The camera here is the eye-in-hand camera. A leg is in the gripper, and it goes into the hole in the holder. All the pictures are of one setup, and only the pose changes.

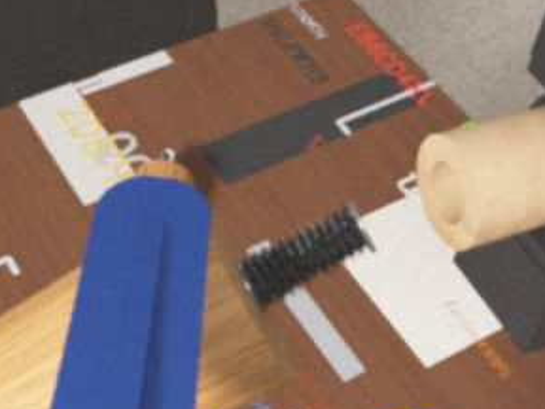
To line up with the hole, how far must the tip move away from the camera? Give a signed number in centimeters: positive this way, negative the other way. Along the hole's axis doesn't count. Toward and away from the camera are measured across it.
+0.10

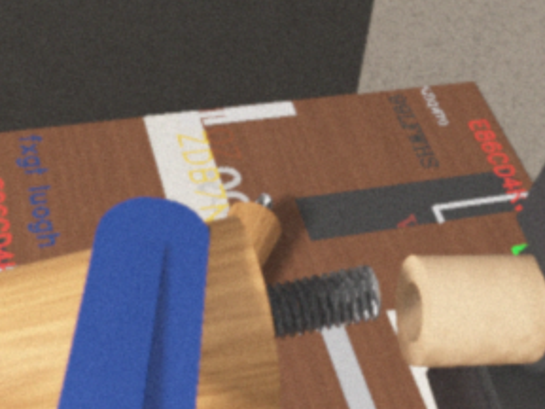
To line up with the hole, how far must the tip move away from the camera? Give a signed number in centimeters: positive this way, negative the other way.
+0.36

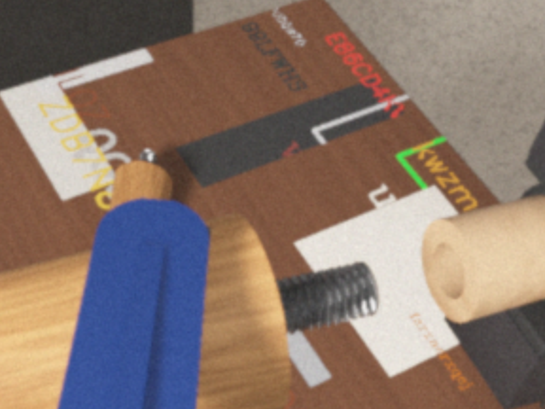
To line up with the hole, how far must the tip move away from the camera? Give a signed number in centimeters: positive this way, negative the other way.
+0.47
